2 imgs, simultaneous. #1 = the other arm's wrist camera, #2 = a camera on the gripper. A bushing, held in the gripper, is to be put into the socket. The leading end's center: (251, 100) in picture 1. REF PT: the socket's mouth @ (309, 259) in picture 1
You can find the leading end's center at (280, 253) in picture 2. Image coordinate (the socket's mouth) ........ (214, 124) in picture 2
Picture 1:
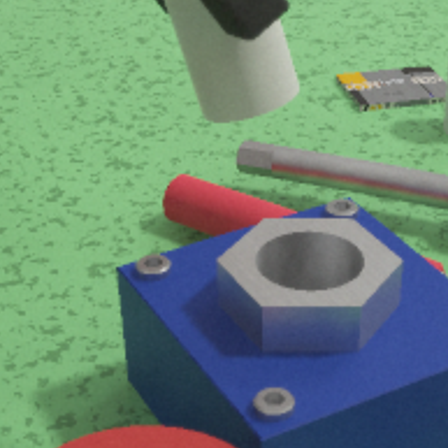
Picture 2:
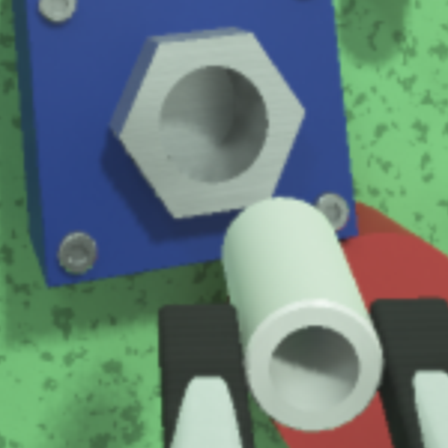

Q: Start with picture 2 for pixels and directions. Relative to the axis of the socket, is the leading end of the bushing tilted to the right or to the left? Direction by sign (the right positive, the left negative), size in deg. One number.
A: +11

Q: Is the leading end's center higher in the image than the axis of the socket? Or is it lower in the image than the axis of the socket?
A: Lower

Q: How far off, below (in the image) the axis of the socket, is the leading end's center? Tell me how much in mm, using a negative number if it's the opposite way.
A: +10.7
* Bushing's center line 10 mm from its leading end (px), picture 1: (233, 43)

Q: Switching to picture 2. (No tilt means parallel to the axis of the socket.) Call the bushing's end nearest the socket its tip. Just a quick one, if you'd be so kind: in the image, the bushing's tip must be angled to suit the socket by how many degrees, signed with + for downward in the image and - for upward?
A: +12°

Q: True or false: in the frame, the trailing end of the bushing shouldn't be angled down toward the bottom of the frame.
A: True
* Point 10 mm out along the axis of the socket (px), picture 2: (231, 136)
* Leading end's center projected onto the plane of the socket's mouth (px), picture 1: (253, 272)

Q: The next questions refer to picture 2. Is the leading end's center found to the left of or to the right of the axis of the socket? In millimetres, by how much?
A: Left, 0.5 mm
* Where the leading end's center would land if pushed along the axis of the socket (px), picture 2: (211, 189)

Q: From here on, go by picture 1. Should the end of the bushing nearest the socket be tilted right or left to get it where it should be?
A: left

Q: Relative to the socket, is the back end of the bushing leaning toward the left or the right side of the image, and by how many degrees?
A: Toward the left side, 16 degrees
